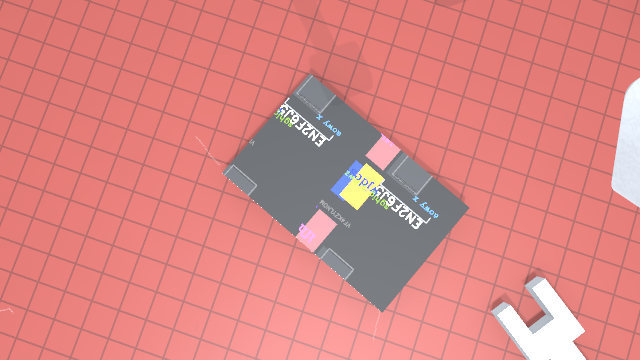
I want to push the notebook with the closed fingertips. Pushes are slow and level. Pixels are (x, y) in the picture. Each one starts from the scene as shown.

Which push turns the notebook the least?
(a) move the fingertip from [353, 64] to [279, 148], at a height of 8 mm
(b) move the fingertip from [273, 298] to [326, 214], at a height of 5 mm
(b)
